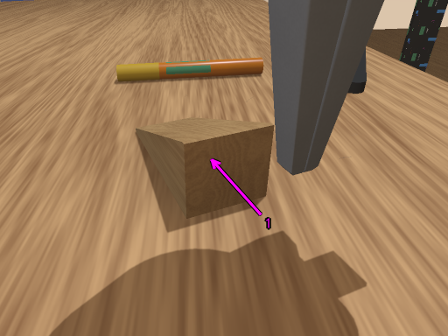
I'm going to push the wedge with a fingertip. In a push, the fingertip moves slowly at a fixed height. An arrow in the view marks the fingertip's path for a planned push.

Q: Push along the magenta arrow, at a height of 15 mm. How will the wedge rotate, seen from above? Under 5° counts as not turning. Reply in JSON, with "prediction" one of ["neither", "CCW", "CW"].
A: {"prediction": "neither"}
